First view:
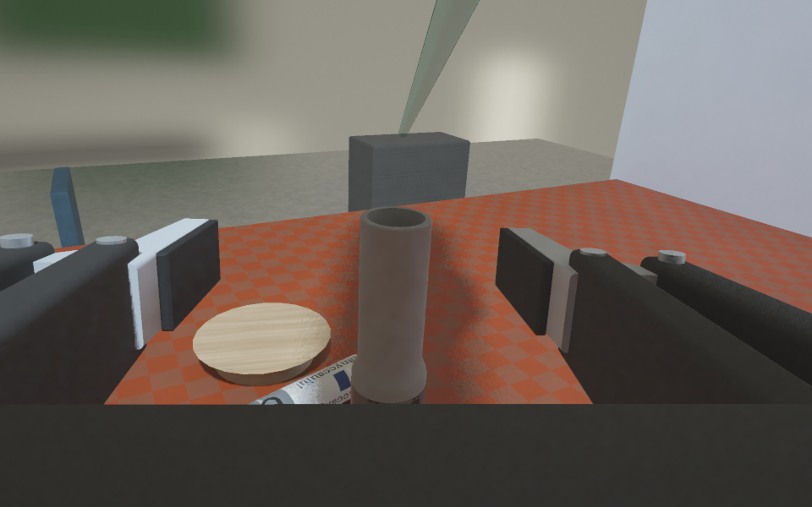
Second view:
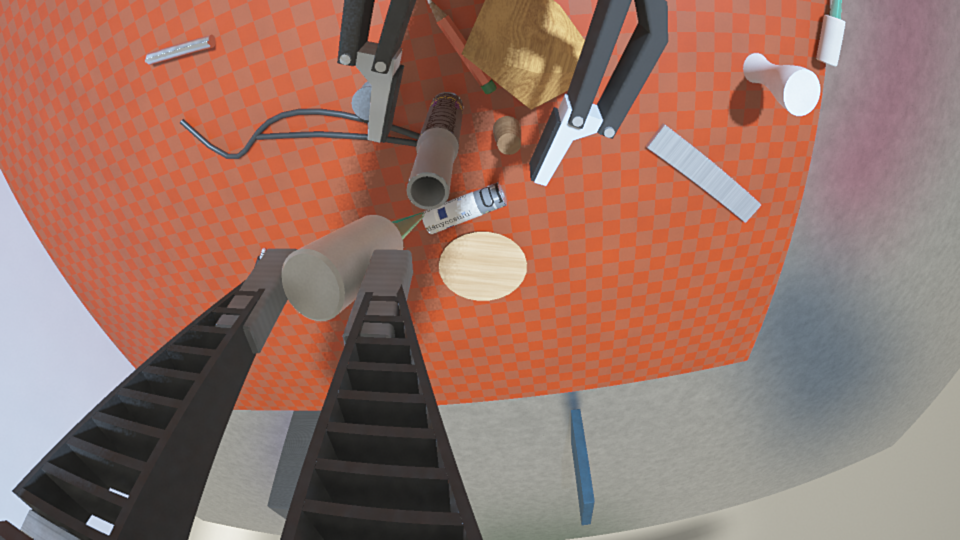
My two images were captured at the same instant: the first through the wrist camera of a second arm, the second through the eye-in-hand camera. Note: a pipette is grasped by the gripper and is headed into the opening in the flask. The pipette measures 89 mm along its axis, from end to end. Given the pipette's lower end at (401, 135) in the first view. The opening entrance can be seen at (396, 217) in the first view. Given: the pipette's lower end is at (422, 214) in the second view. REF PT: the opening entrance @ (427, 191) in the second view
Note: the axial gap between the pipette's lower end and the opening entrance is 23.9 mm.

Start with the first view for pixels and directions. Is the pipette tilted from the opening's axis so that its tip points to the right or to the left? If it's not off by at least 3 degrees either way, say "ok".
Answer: left
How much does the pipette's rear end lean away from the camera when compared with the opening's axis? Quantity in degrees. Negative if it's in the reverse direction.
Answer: -14
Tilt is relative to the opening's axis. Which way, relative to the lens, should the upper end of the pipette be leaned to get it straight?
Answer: Away from the lens
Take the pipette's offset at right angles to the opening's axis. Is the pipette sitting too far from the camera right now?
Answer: No
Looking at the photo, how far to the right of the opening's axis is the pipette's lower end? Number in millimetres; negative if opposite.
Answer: +0.5
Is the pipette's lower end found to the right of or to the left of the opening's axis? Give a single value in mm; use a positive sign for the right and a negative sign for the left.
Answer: +0.5
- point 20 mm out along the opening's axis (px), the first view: (399, 148)
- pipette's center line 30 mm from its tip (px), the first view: (446, 25)
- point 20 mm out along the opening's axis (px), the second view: (423, 212)
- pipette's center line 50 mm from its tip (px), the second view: (372, 246)
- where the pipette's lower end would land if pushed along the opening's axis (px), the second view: (427, 189)
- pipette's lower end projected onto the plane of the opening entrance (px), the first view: (397, 218)
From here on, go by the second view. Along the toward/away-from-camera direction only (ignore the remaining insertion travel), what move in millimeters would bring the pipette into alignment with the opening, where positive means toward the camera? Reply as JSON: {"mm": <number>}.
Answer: {"mm": -1.3}
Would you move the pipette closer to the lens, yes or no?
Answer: No
